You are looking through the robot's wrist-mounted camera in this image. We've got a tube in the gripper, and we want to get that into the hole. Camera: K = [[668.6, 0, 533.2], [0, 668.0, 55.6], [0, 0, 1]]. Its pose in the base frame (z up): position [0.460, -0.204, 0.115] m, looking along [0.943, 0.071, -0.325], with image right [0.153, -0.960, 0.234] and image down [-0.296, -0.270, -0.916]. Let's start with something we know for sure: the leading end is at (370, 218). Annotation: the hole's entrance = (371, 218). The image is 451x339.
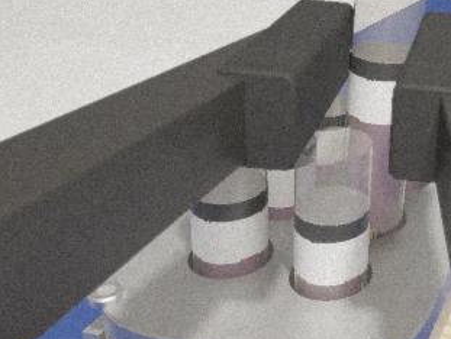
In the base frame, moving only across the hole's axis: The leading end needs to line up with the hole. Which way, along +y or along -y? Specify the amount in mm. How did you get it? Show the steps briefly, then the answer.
Move right ≈ 0.3 mm, along [0.35, -0.93, 0.11]
Move farther from the camera ≈ 2.9 mm, along [0.94, 0.35, -0.04]
y: 0.3 × -0.93 + 2.9 × 0.35 = 0.7 mm
Answer: 0.7 mm +y
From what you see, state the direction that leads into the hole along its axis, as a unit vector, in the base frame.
[0.00, -0.12, -0.99]
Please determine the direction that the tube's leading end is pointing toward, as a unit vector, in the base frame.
[-0.02, -0.09, -1.00]
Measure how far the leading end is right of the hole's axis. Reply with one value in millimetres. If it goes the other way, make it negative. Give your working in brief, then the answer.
Leading end at (370, 218), hole at (371, 218)
Gap along the axis ≈ 1.8 mm
Pushed straight in, it lands at (369, 225)
Its miss has a component of 1.7 px left
Scale that way ≈ 4.9 px/mm
Offset = 1.7 / 4.9 = 0.3 mm
Answer: -0.3
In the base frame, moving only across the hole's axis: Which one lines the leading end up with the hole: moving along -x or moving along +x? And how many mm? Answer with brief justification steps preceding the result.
Move right ≈ 0.3 mm, along [0.35, -0.93, 0.11]
Move farther from the camera ≈ 2.9 mm, along [0.94, 0.35, -0.04]
x: 0.3 × 0.35 + 2.9 × 0.94 = 2.8 mm
Answer: 2.8 mm +x
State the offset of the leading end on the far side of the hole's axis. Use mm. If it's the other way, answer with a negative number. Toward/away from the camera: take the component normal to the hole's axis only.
-2.9
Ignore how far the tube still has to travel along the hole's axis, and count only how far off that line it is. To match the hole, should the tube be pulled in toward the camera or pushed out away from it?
Pushed out
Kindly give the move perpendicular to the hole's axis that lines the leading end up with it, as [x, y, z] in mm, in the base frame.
[2.8, 0.7, -0.1]
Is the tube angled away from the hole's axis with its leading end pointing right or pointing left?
Left
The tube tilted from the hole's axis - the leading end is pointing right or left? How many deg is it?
2° left
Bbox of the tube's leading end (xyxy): [341, 203, 398, 234]
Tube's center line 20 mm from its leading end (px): (378, 130)
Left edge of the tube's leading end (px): (341, 217)
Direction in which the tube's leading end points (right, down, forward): [-0.15, 0.94, 0.30]
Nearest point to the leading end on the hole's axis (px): (372, 211)
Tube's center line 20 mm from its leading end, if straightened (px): (374, 131)
